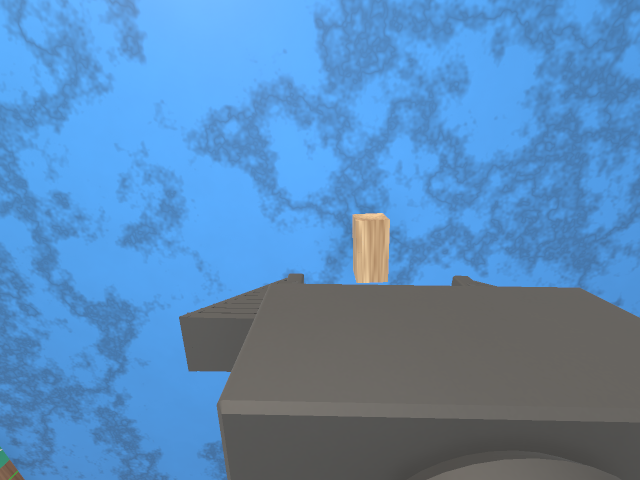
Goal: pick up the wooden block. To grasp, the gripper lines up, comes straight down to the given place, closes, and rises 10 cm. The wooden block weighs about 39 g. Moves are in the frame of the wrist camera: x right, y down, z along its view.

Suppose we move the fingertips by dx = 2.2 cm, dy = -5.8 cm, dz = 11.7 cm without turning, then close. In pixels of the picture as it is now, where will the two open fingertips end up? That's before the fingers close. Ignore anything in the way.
[333, 204] and [413, 205]

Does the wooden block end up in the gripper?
No
